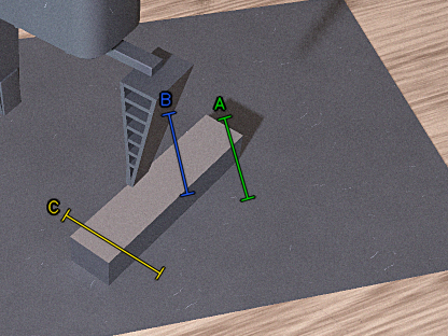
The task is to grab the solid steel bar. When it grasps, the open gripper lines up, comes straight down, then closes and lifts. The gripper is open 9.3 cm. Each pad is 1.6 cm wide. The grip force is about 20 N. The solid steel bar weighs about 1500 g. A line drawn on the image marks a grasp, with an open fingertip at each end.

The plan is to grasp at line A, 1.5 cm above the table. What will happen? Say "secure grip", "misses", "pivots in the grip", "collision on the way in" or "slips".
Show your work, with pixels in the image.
Open fingertips: (224, 118) and (247, 198)
Way in: clear.
The fingers overlap it by 1.4 cm from their tips.
They meet a corner or a slope.
That's too steep for friction to hold.
Answer: slips
